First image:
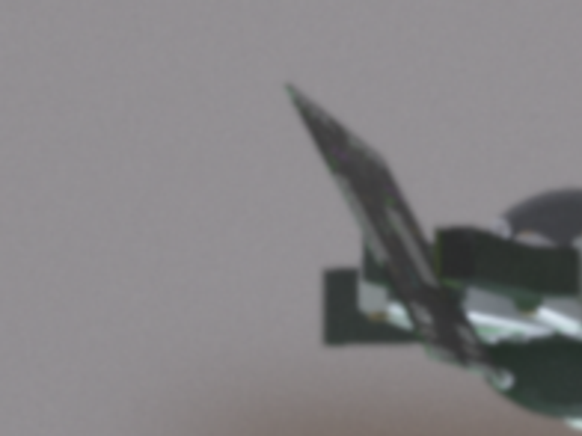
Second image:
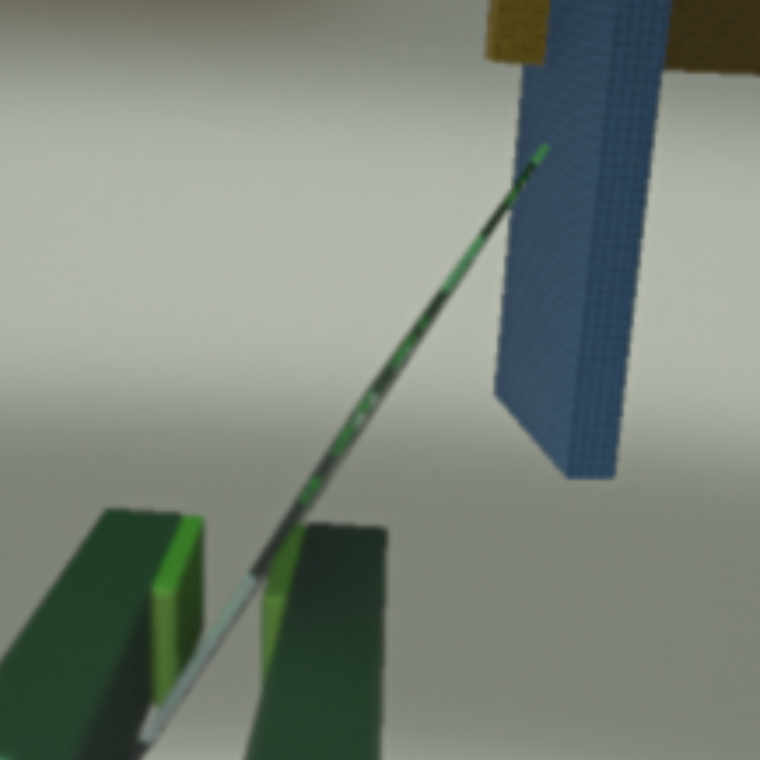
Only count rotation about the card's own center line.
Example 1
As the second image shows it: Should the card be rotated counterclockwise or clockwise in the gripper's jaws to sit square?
Counterclockwise

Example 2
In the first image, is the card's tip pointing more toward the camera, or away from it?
Toward
